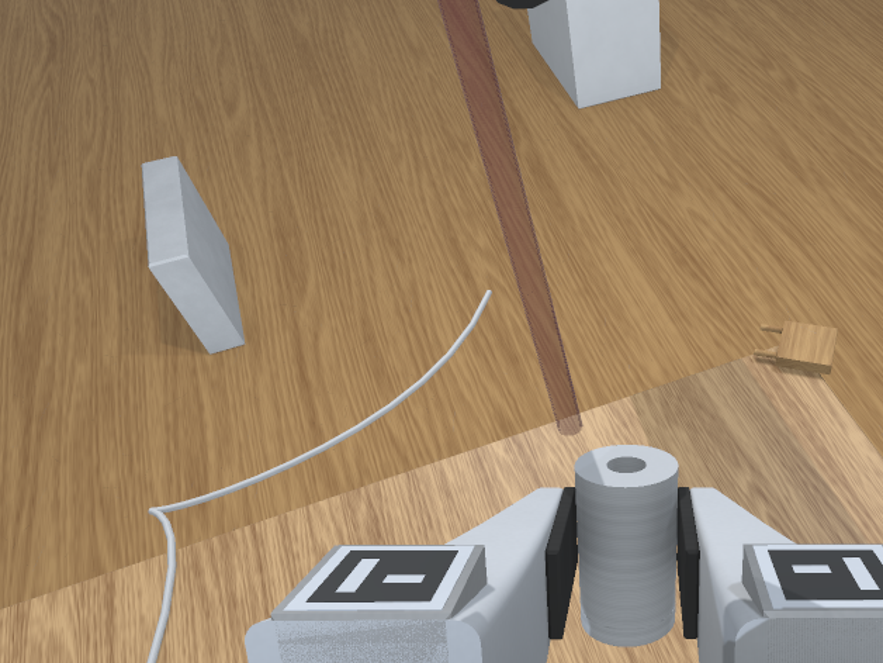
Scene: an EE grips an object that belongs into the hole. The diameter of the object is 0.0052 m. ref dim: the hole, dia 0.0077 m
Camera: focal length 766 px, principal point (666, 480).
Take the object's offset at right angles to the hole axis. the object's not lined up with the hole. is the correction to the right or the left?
to the right

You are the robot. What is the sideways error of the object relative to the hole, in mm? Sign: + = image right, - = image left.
-11 mm

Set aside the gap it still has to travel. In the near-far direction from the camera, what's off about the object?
It's too far from the camera.

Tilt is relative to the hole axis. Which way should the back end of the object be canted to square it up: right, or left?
It should be canted right.

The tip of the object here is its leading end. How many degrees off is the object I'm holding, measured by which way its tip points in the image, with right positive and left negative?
8°

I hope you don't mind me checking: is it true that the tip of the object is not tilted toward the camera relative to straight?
Yes

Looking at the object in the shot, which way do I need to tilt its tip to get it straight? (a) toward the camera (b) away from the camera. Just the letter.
a
